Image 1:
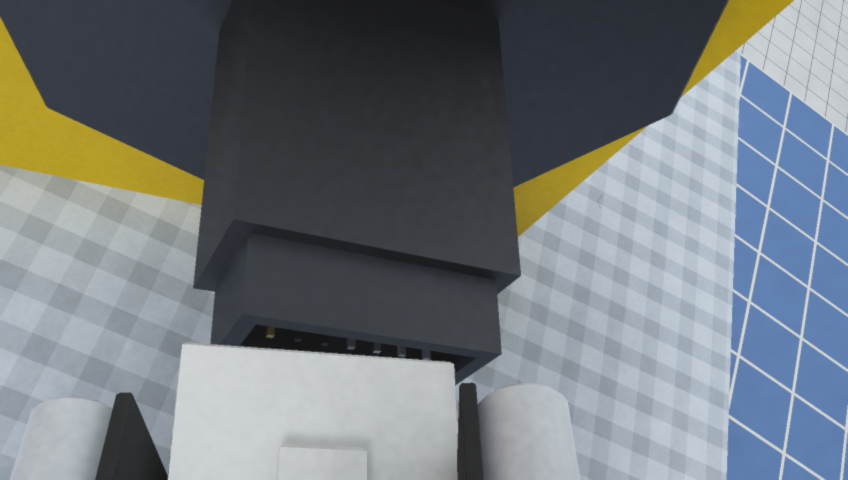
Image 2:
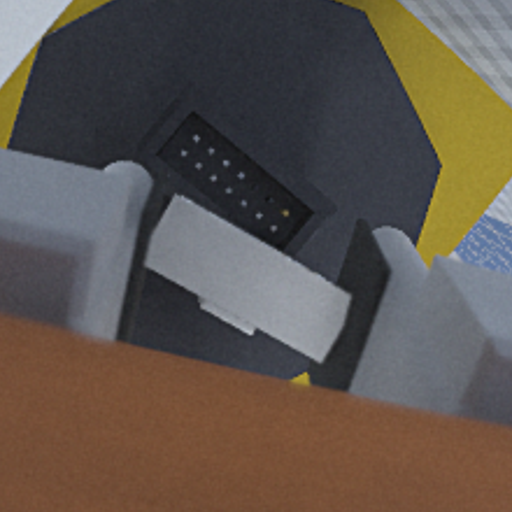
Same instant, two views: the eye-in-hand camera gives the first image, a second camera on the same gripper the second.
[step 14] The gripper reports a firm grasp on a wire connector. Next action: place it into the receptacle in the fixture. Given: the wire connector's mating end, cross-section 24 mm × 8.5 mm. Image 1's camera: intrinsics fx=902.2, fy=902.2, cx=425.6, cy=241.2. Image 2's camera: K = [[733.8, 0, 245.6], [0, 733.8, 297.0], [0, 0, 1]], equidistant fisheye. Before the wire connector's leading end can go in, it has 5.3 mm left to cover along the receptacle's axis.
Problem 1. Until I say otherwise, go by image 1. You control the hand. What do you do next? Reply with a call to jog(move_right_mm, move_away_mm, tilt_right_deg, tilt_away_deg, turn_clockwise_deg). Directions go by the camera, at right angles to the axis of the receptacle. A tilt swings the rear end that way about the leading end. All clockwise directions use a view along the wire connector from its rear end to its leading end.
jog(4.0, 10.8, 0, 0, 10)
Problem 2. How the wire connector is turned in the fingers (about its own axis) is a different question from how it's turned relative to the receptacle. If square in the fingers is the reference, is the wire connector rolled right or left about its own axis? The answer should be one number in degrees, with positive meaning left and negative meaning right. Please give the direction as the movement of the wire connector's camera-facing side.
-16
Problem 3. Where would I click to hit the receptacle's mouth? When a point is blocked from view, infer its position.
x=356, y=356
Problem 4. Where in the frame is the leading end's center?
x=315, y=368
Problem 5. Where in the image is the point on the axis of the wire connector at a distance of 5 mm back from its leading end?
x=313, y=421
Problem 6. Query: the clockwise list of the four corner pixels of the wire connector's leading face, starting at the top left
x=182, y=340, x=453, y=361, x=428, y=391, x=178, y=375
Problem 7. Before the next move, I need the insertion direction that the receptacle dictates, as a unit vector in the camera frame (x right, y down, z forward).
[-0.03, -0.88, 0.47]
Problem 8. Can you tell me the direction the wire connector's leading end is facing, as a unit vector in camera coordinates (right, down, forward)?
[-0.03, -0.88, 0.47]
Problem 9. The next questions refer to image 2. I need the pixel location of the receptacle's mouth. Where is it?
x=235, y=183
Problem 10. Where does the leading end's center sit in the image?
x=239, y=262
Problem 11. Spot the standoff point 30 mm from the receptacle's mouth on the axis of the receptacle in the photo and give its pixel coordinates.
x=251, y=184
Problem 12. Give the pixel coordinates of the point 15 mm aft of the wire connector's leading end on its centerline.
x=247, y=276
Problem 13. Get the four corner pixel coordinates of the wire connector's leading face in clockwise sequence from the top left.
x=181, y=196, x=324, y=277, x=295, y=327, x=152, y=247
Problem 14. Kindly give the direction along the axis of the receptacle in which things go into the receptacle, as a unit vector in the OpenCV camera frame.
[-0.07, -0.16, 0.98]
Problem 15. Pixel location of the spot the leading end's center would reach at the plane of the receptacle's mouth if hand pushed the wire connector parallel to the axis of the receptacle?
x=237, y=258
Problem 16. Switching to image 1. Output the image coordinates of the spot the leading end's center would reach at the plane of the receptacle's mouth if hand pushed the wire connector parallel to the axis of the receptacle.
x=316, y=314
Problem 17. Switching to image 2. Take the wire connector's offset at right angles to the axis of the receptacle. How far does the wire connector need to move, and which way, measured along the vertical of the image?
11.5 mm toward the top
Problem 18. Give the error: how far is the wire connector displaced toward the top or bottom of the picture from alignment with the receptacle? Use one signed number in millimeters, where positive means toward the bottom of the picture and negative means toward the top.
+11.5 mm
